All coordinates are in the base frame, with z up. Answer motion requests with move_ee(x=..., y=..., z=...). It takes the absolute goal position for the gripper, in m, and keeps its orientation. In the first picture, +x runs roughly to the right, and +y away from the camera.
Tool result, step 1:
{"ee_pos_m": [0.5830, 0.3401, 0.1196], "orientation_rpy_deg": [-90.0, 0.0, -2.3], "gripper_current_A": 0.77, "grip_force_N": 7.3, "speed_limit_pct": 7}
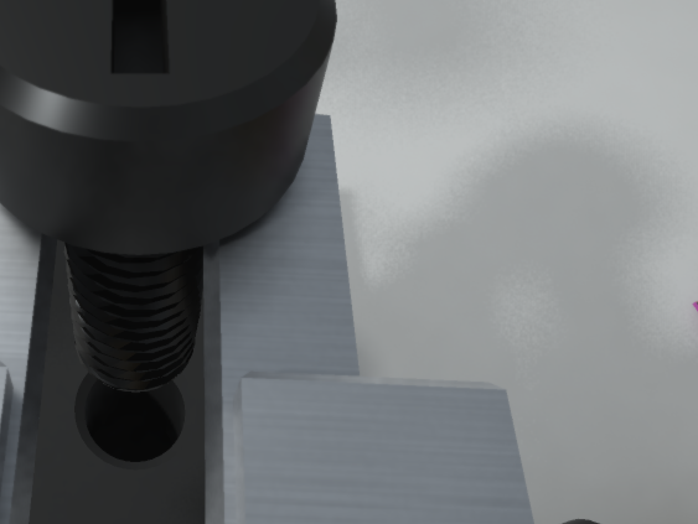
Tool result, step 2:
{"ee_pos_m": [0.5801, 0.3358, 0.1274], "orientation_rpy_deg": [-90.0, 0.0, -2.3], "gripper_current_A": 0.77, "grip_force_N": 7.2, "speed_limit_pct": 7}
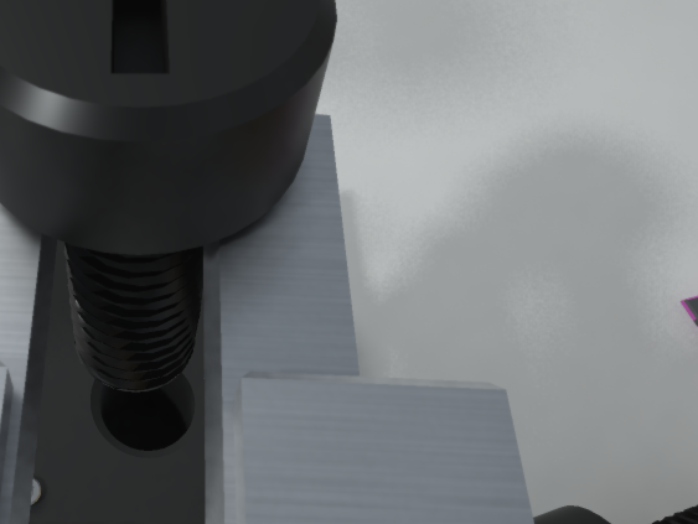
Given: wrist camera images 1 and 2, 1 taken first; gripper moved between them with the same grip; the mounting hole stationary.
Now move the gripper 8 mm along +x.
move_ee(x=0.5881, y=0.3358, z=0.1274)
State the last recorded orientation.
[-90.0, 0.0, -2.3]
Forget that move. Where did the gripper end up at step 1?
[0.5830, 0.3401, 0.1196]
